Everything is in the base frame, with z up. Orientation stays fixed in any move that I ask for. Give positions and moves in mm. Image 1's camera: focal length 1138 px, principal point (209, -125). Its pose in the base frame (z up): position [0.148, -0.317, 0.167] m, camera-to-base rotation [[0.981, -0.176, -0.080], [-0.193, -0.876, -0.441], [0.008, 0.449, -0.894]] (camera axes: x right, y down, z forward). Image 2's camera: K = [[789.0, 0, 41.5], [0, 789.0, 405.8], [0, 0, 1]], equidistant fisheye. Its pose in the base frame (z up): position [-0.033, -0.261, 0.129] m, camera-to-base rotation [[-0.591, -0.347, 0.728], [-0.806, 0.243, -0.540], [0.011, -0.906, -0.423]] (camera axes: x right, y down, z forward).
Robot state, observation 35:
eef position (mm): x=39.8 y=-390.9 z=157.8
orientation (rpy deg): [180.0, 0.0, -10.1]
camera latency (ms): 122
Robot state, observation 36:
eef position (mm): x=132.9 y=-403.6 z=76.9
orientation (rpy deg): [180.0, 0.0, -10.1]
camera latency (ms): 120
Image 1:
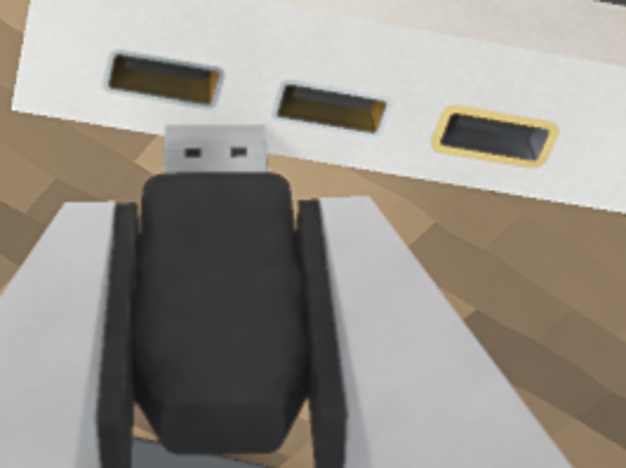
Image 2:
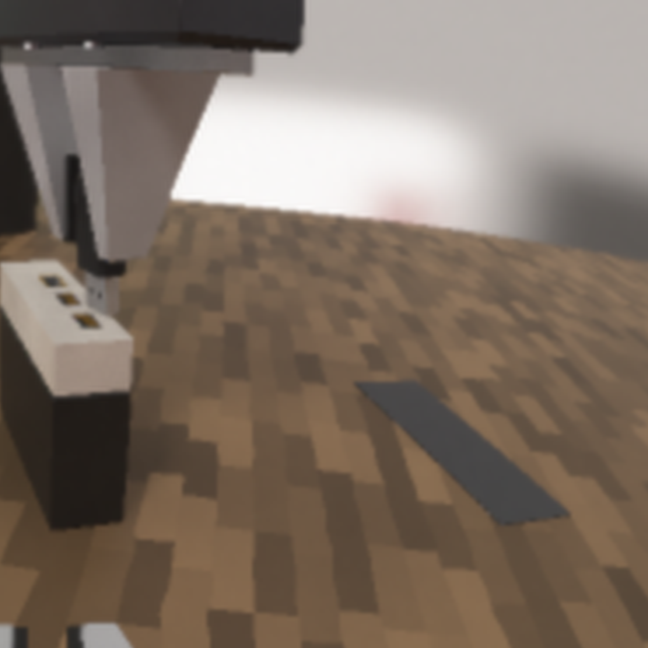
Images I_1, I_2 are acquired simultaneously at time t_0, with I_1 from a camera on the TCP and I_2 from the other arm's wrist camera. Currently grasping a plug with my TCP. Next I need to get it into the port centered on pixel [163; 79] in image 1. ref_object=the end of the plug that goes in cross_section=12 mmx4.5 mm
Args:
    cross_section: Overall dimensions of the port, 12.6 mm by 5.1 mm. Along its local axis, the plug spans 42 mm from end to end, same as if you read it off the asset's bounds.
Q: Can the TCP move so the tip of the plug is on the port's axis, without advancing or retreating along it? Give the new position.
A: x=128.6 y=-394.0 z=76.9
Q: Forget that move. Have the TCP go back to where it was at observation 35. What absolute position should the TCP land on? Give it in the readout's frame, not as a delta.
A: x=39.8 y=-390.9 z=157.8
